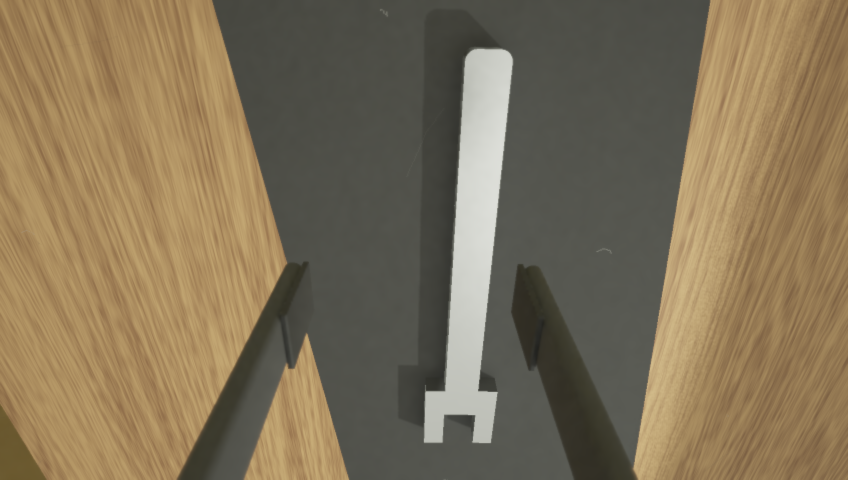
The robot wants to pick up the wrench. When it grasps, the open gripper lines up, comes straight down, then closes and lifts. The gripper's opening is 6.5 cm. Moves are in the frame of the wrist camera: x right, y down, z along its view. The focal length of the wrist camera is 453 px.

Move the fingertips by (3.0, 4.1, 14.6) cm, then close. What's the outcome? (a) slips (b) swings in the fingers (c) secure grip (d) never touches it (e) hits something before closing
c

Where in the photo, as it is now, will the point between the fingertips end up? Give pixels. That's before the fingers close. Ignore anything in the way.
(465, 327)
